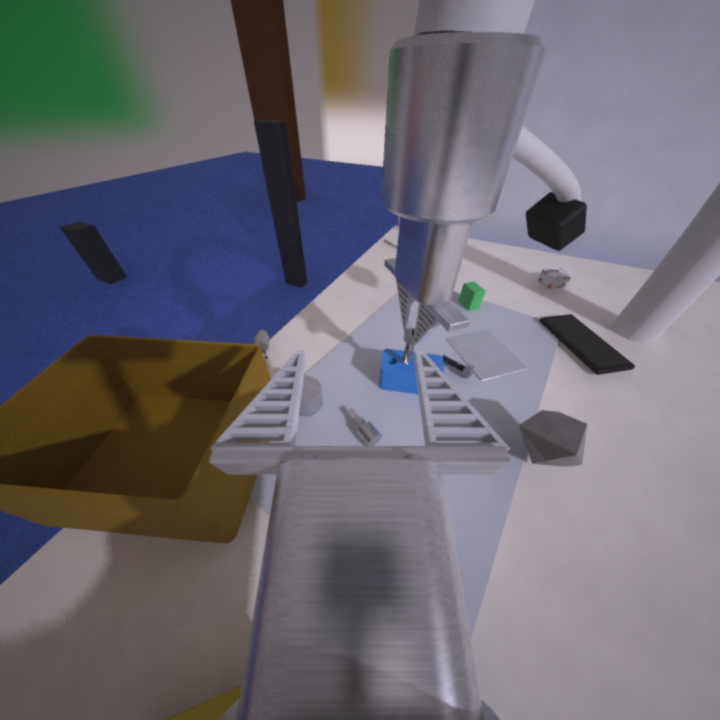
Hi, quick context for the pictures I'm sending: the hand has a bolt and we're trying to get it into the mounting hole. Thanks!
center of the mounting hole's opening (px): [392, 361]
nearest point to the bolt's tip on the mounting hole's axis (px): [392, 358]
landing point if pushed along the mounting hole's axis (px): [405, 363]
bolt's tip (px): [406, 360]
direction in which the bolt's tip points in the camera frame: [-0.05, 0.70, 0.71]

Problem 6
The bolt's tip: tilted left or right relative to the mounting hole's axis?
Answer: left
